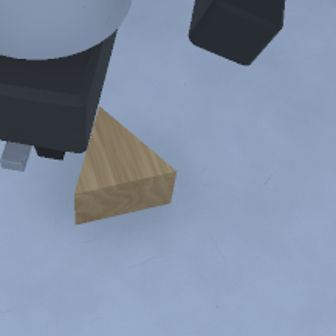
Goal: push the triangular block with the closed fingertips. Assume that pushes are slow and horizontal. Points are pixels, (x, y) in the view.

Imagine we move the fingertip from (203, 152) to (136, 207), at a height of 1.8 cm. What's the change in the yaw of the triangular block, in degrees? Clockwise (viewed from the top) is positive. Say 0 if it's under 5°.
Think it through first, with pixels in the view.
In the view, it goes mostly left.
The center of mass is at (115, 172).
The push's line passes below the center of mass.
Pushing left, below the center of mass, turns it clockwise.
Answer: 51
